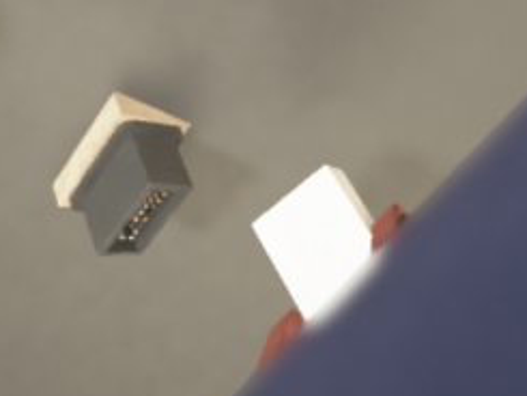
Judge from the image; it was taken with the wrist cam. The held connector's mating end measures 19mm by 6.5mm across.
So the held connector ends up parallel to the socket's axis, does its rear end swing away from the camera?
No

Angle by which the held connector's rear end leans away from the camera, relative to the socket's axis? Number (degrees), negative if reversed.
+8

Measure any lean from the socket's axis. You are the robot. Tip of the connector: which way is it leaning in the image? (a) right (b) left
b

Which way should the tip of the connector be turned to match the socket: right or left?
Right

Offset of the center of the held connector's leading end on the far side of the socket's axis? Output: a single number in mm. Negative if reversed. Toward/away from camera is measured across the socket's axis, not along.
-2.9

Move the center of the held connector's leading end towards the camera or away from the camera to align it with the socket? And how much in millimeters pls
Away, 2.9 mm

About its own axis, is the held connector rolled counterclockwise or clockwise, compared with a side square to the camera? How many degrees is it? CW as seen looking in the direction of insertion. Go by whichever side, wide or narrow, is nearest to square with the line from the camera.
Counterclockwise, 21°

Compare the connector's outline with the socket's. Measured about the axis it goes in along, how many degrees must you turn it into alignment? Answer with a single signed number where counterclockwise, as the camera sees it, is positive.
+16 degrees

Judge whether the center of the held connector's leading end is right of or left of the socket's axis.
Right
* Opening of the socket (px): (145, 222)
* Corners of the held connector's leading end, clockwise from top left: (252, 223), (325, 164), (340, 168), (269, 226)
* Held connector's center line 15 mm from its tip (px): (335, 260)
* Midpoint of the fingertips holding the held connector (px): (352, 286)
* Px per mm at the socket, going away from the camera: 2.8
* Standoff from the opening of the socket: 9.6 mm
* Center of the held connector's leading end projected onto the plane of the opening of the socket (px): (278, 158)
